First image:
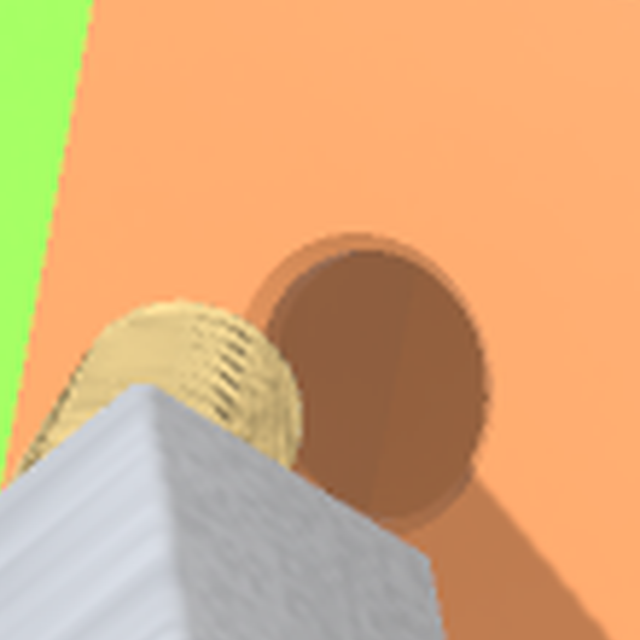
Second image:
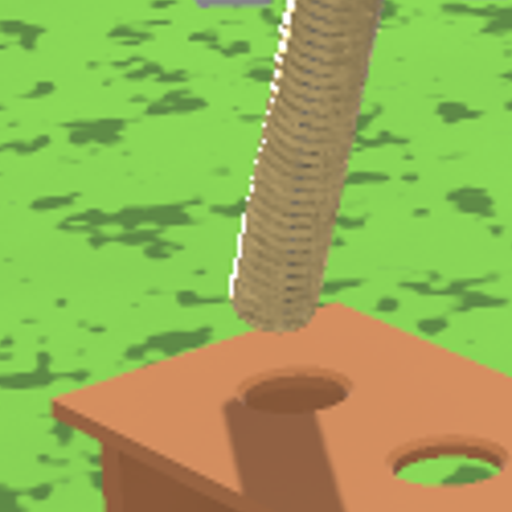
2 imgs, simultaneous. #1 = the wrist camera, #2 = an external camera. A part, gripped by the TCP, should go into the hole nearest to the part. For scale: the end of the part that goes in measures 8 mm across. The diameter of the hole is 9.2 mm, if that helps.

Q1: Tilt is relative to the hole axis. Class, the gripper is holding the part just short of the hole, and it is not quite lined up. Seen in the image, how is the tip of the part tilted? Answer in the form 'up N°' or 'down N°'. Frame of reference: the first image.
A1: up 15°
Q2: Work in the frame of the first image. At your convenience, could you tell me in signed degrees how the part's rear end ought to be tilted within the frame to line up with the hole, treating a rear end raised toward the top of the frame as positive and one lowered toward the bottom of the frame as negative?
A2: +15°
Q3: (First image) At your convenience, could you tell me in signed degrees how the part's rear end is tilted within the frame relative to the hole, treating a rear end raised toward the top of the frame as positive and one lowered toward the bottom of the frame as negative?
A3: -15°
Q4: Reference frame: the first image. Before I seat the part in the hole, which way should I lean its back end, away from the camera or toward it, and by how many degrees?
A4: Away from the camera, by 22 degrees.
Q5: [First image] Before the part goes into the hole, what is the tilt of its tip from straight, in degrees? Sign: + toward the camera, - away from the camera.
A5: -22°
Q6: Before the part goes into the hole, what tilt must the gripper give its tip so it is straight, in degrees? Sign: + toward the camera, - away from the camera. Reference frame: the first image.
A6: +22°
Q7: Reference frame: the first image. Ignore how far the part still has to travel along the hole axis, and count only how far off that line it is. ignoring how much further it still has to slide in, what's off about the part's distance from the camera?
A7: it's too far
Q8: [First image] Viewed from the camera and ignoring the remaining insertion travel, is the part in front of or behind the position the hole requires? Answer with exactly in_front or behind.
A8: behind
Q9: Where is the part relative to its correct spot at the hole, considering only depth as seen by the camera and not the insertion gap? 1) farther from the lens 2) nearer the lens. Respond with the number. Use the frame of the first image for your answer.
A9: 1
